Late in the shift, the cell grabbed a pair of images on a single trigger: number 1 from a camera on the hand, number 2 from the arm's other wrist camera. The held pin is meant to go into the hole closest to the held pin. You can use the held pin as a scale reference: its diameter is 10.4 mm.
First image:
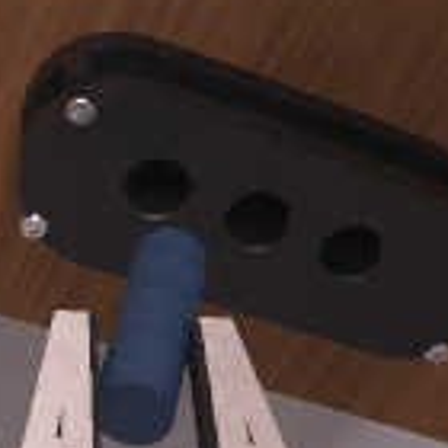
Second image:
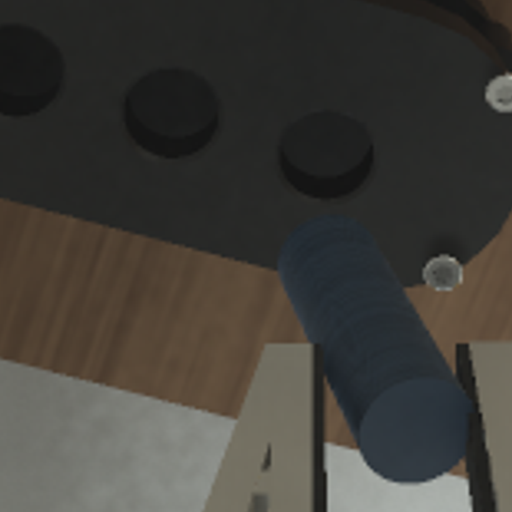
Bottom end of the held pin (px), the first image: [171, 257]
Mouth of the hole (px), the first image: [158, 189]
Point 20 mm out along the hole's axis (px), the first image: [168, 263]
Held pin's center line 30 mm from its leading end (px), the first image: [137, 393]
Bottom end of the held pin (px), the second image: [327, 261]
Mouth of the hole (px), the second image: [326, 157]
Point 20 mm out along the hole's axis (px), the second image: [328, 231]
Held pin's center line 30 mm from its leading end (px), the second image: [405, 408]
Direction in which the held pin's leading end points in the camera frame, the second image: [-0.19, -0.36, 0.91]
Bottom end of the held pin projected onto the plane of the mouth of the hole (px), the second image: [325, 177]
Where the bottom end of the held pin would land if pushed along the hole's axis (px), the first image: [160, 176]
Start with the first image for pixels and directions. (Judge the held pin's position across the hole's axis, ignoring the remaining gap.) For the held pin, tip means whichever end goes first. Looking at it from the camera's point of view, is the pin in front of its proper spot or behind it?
front
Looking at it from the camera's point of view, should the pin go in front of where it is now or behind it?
behind
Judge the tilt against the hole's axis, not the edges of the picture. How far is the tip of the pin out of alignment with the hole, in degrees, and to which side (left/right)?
12.0 degrees, right
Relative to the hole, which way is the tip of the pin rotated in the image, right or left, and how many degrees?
Right, 12.0 degrees
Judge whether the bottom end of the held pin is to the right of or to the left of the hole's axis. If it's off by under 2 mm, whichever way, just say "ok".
ok
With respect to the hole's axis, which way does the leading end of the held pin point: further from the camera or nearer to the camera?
Further
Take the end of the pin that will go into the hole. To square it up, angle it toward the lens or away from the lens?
Toward the lens
